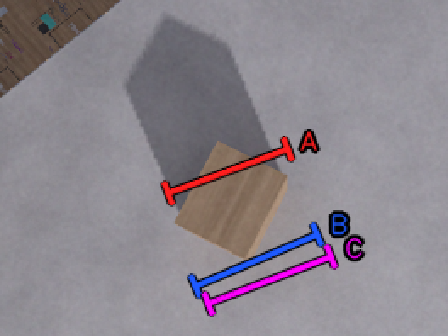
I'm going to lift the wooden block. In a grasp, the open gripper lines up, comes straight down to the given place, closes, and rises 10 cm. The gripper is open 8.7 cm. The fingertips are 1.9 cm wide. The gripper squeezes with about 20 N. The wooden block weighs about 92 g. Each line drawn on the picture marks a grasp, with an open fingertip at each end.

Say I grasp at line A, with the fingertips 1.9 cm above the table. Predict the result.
It slips out as the fingers close.
